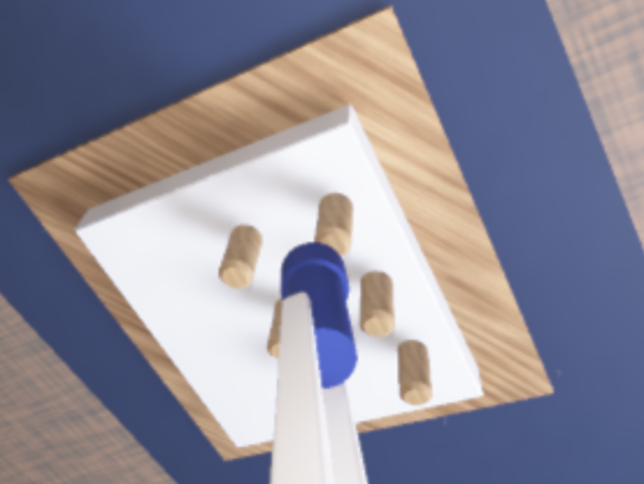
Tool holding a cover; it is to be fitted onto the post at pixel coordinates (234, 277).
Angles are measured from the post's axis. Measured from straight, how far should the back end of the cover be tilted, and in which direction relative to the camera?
13°, away from the camera

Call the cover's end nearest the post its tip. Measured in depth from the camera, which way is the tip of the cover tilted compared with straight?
Away from the camera

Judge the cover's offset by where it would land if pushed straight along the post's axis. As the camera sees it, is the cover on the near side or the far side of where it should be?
the near side

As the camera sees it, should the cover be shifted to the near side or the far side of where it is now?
the far side

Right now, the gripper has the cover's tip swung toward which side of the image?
Left

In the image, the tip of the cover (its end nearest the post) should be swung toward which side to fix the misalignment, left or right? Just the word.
right

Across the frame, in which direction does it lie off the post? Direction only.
right

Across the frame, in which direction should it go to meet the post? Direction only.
left

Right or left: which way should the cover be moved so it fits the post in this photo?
left
